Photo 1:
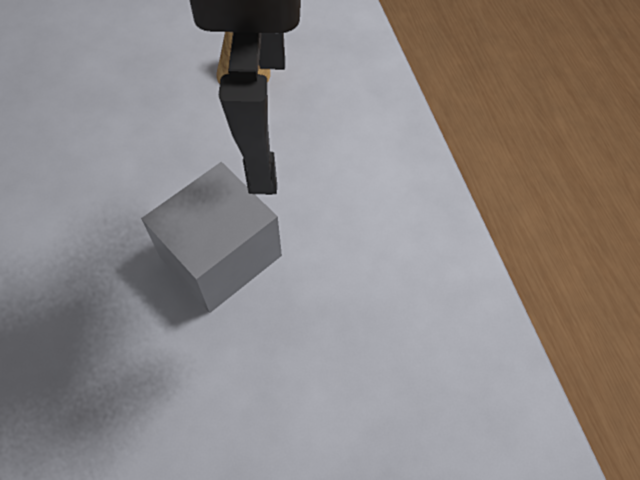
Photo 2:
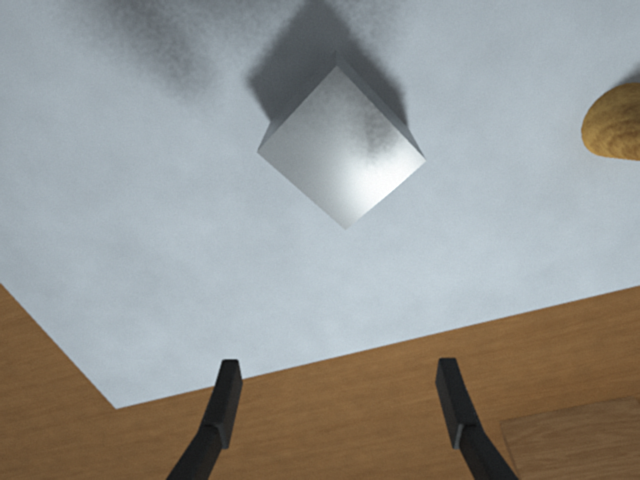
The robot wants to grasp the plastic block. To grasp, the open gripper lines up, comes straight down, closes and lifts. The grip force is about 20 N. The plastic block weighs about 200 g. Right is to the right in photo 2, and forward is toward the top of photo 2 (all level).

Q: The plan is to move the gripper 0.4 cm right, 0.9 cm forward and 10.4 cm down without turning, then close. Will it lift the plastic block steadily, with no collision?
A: No.
